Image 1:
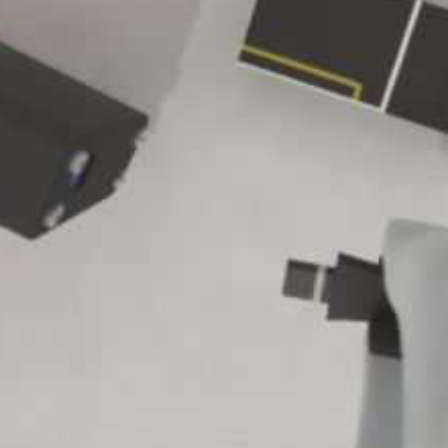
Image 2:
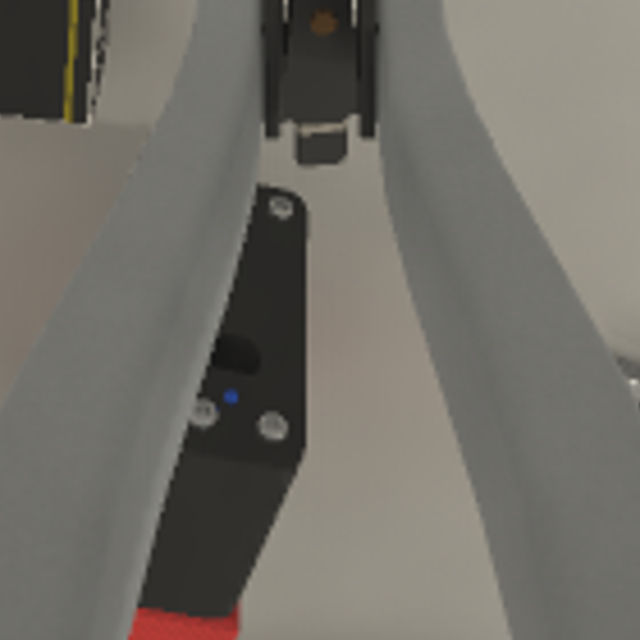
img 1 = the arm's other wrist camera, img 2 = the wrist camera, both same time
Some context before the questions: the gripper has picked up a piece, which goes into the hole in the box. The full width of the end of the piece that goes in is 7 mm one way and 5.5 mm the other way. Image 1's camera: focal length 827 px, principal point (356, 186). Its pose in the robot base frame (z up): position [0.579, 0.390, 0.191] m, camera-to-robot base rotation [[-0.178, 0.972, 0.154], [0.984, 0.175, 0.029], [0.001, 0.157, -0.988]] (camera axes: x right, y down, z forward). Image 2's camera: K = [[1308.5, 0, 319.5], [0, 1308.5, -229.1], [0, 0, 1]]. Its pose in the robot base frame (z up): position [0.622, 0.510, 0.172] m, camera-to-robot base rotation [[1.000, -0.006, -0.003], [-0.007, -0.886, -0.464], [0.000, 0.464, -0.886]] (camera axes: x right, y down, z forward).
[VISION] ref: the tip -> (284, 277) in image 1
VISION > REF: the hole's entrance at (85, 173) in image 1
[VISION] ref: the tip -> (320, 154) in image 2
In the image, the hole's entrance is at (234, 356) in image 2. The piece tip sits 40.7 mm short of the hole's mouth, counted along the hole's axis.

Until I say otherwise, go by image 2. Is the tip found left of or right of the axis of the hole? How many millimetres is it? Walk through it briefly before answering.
Tip at (320, 154), hole at (234, 356)
Gap along the axis ≈ 40.7 mm
Pushed straight in, it lands at (242, 354)
Its miss has a component of 6.7 px right
Scale that way ≈ 6.88 px/mm
Offset = 6.7 / 6.88 = 1.0 mm
So: 1.0 mm right
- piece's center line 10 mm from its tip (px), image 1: (338, 286)
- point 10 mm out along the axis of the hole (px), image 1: (135, 197)
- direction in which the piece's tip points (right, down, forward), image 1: [-0.98, -0.18, -0.03]
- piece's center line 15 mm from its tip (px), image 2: (320, 66)
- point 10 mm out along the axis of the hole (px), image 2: (251, 311)
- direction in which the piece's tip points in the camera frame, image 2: [0.00, 0.89, 0.47]
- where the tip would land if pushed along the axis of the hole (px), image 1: (83, 178)
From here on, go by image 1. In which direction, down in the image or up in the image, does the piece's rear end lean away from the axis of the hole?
up
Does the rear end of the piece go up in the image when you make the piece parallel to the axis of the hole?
no
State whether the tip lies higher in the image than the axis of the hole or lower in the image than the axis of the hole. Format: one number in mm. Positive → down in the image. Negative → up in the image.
1.0
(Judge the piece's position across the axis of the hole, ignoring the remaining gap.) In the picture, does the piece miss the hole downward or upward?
It misses downward in the picture.
